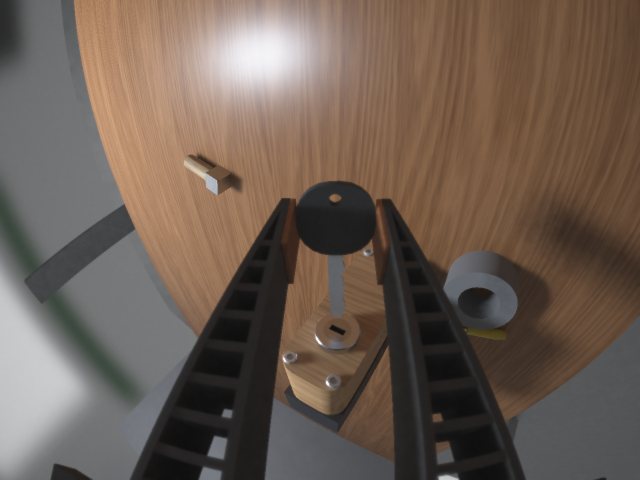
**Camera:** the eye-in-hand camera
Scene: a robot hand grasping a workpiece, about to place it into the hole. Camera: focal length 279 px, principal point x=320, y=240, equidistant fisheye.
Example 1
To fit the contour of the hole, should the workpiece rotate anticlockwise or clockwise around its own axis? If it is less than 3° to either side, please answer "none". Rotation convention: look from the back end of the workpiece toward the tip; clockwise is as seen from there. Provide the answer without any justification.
clockwise

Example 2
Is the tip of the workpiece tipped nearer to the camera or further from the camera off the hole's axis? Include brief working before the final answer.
Tip at x=338, y=315
50 mm back along its center line: x=335, y=209
If it were straight, that would be at x=338, y=219
The difference has a component of 10.0 px further from the camera
At about 1.78 px/mm, that's 10.0 / 1.78 = 5.6 mm
Its back end leans asin(5.6 / 50) = 6° that way, so its tip points nearer to the camera
Answer: nearer

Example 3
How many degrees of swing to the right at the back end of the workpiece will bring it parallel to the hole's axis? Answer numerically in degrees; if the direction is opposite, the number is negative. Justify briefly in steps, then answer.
Tip at x=338, y=315
50 mm back along its center line: x=335, y=209
If it were straight, that would be at x=338, y=219
The difference has a component of 3.3 px to the left
At about 3.2 px/mm, that's 3.3 / 3.2 = 1.0 mm
Its back end leans asin(1.0 / 50) = 1° that way, so its tip points to the right
Answer: +1

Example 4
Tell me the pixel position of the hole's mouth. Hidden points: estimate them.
x=337, y=330

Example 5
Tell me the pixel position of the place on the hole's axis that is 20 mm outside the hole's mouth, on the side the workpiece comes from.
x=337, y=303

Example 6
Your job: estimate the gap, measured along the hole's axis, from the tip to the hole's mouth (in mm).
10.6 mm

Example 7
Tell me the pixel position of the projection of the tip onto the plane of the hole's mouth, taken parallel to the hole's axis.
x=338, y=329
